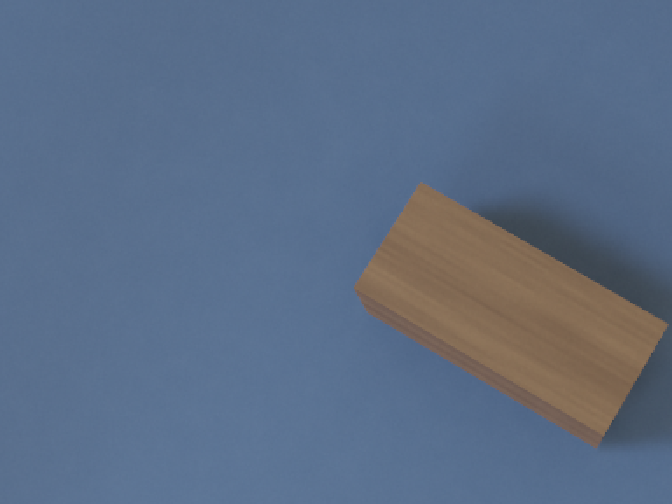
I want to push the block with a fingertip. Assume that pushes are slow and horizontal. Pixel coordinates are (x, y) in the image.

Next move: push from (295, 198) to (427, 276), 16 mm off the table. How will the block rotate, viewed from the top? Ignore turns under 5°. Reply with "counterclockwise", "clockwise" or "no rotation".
no rotation
